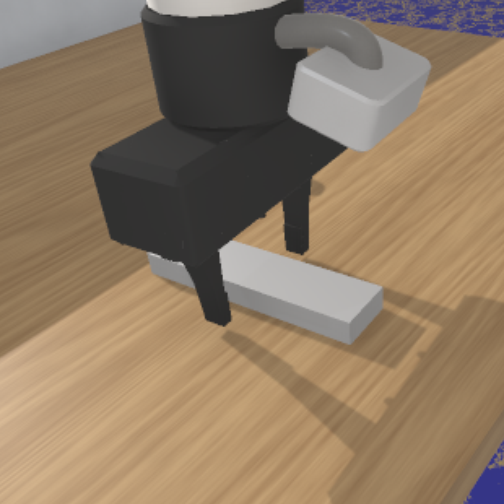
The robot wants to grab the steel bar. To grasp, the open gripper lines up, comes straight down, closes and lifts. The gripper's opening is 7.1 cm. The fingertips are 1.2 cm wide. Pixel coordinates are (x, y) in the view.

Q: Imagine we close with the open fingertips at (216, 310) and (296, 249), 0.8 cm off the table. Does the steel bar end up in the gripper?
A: Yes
